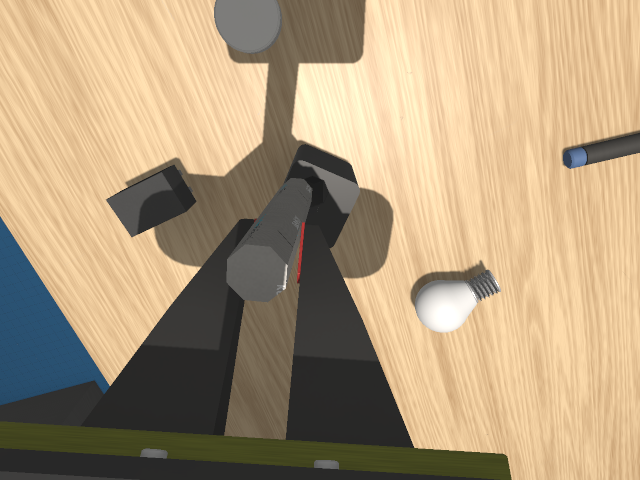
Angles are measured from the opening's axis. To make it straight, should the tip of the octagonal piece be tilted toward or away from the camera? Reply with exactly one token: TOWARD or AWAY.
TOWARD
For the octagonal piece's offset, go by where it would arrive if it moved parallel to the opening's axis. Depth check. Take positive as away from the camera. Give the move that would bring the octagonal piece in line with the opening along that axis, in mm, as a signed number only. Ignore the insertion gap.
+3
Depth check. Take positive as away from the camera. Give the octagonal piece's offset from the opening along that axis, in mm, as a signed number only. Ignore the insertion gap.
-3
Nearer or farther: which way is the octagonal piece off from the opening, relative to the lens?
Nearer
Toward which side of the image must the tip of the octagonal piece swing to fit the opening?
Left
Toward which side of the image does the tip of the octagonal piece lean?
Right
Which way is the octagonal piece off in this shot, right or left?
It's off to the left.
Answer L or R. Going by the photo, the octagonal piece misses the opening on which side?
L
